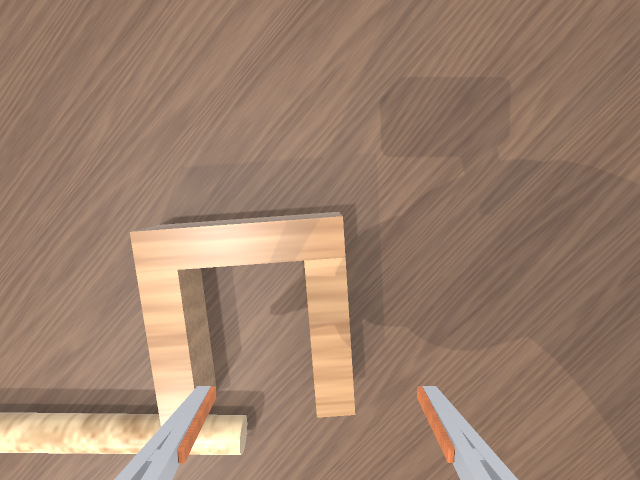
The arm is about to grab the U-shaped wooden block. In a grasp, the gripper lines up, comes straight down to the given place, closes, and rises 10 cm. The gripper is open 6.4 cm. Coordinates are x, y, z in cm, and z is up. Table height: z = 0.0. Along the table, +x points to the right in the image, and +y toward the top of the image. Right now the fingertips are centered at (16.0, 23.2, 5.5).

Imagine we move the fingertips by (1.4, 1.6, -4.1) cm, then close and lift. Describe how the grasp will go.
It's held firmly, and lifts cleanly.

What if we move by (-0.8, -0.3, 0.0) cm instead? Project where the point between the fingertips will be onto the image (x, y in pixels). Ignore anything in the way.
(293, 400)

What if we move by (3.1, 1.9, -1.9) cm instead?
(401, 312)

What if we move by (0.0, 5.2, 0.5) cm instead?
(316, 231)
